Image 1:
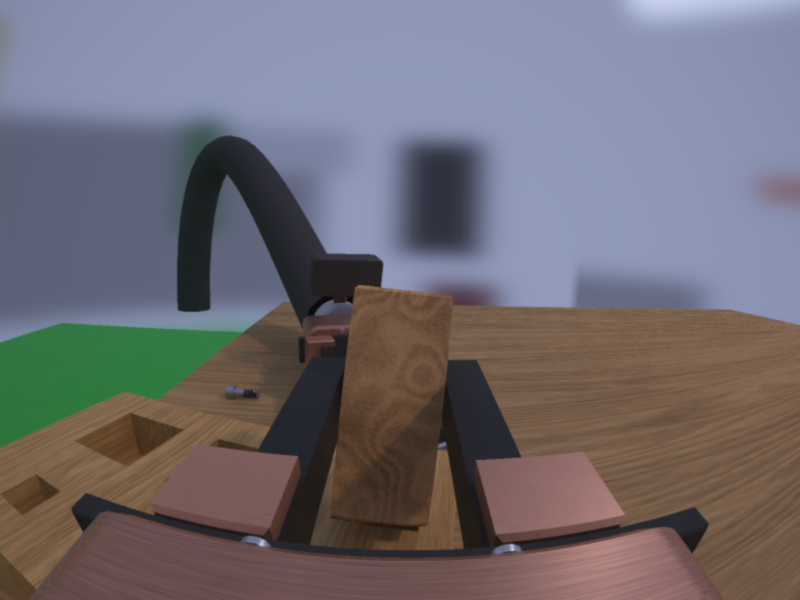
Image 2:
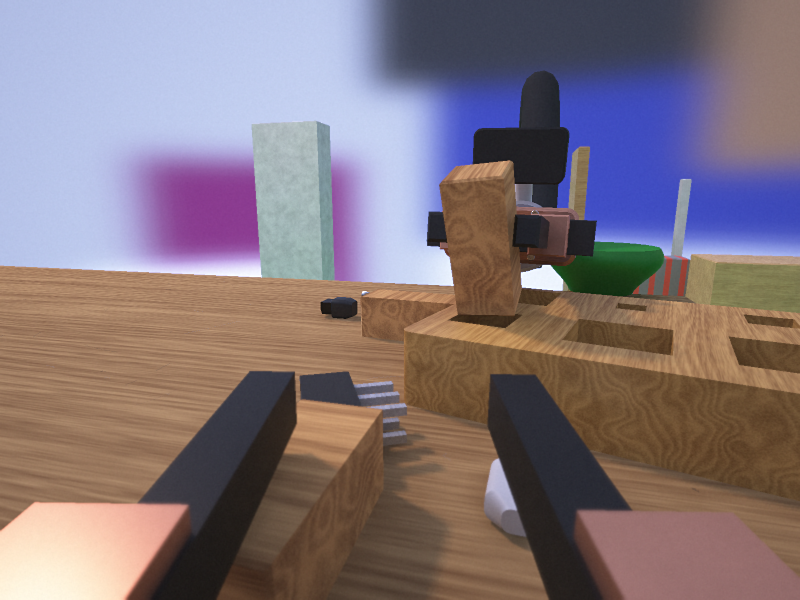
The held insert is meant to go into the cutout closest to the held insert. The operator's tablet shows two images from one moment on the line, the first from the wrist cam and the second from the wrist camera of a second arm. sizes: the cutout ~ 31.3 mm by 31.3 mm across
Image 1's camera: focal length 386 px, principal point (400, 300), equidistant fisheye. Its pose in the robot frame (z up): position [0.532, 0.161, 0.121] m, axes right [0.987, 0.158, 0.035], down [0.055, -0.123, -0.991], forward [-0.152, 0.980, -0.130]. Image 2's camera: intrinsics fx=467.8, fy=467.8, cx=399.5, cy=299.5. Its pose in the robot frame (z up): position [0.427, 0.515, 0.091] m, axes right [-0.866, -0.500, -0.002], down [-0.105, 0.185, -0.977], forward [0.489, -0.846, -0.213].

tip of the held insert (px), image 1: (380, 507)
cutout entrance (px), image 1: (382, 500)
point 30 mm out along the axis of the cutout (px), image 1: (383, 432)
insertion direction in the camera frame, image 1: [-0.04, 0.99, 0.13]
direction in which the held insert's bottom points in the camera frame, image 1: [-0.11, 0.98, -0.17]
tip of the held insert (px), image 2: (490, 302)
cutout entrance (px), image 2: (486, 317)
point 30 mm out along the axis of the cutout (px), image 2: (488, 262)
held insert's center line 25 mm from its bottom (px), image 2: (486, 262)
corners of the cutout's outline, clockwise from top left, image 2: (447, 320), (469, 308), (522, 314), (505, 328)
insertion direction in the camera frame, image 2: [0.00, 0.98, 0.21]
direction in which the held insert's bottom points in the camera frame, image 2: [0.18, 0.88, 0.45]
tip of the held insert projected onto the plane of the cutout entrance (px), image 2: (490, 312)
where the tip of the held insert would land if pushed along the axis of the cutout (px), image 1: (379, 519)
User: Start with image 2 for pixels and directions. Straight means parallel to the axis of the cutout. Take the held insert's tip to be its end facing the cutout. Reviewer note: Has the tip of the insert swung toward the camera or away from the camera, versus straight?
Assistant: The tip has swung 17° away from the camera.
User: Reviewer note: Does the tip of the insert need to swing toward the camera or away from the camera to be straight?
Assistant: The tip needs to swing 17° toward the camera.
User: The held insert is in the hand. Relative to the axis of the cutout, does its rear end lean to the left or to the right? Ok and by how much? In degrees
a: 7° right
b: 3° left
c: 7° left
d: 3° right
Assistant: c
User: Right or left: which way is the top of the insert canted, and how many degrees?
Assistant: Left, 7 degrees
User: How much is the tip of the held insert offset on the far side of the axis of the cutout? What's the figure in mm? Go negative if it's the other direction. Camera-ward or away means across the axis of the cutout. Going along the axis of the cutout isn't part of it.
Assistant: 11.4
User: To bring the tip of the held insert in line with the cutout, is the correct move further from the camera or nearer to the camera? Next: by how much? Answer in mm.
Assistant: 11.4 mm nearer
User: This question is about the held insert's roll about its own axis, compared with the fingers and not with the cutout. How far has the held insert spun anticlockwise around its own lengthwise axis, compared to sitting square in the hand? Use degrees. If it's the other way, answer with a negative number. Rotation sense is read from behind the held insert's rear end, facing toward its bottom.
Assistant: 1
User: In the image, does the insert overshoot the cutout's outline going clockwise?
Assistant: No.
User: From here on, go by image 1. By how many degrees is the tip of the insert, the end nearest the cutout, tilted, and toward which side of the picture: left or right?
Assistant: 5° to the left
